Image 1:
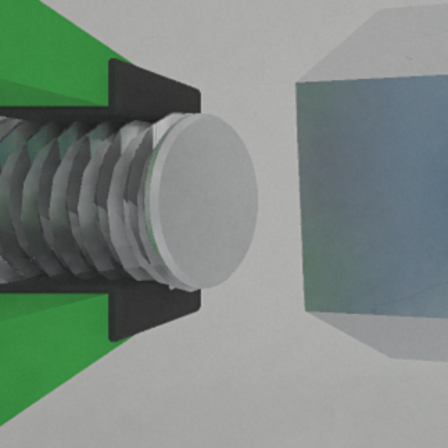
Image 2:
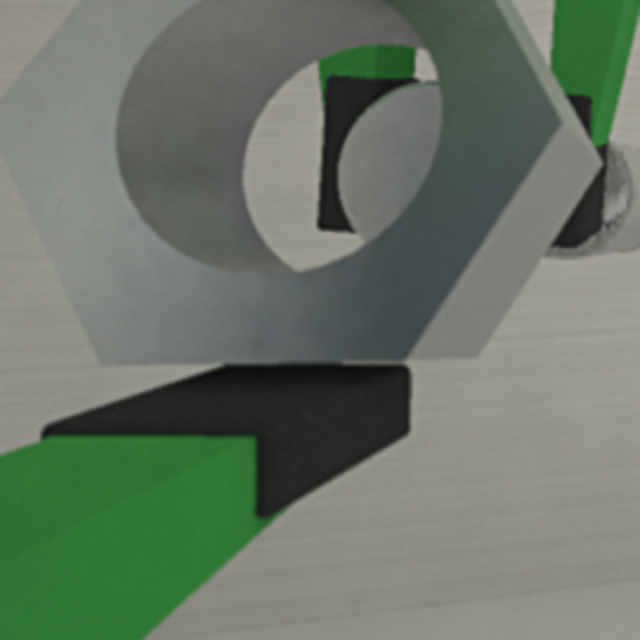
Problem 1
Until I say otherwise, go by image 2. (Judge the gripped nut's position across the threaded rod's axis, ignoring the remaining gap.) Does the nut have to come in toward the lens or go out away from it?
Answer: out
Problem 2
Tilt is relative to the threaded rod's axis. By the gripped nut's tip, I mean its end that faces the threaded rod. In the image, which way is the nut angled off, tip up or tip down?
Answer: Tip down
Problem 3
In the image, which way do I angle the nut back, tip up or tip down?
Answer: Tip up
